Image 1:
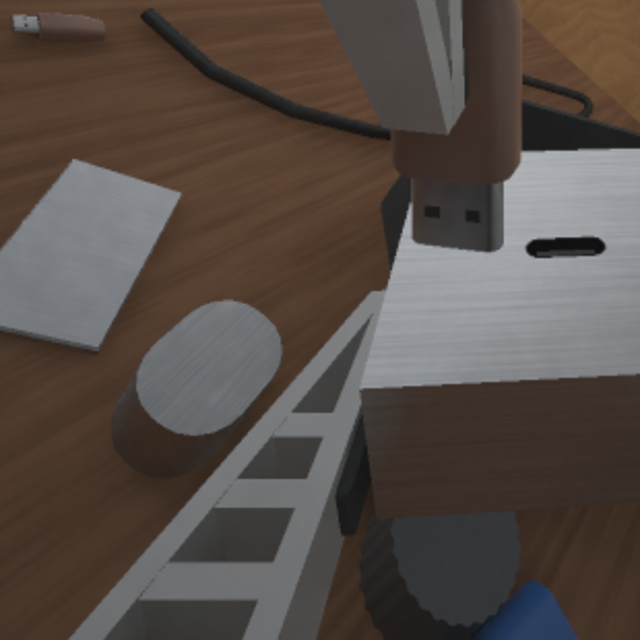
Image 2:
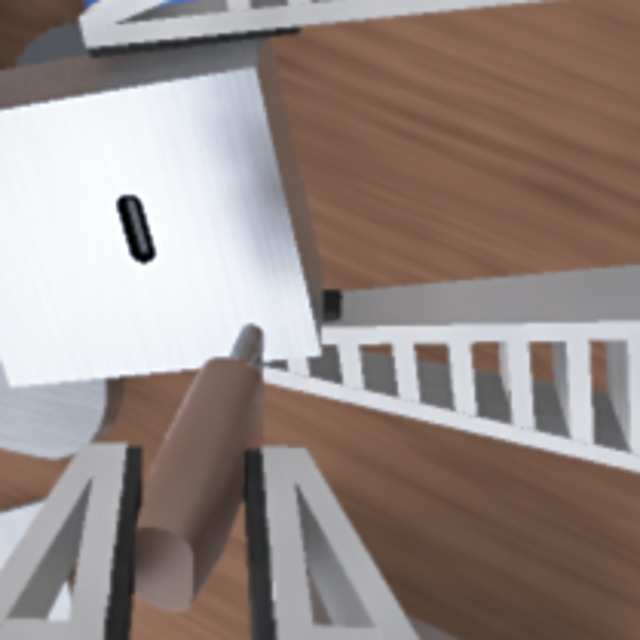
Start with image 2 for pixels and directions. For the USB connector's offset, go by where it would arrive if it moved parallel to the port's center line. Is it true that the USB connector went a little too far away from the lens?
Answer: Yes
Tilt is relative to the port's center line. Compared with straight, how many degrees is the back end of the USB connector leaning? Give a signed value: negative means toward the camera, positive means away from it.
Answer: +3°
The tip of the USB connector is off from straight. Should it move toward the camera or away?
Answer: away
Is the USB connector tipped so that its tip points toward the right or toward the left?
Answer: Its tip points toward the right.
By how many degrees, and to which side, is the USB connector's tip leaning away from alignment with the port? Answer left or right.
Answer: 9 degrees, right
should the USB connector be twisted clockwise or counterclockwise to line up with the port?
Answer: counterclockwise
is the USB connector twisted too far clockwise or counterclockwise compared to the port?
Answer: clockwise
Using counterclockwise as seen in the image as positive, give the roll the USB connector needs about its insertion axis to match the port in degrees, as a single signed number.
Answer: 14
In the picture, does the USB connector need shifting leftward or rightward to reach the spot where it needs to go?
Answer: It needs shifting leftward.
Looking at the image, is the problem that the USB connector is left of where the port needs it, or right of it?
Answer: It's right of it.
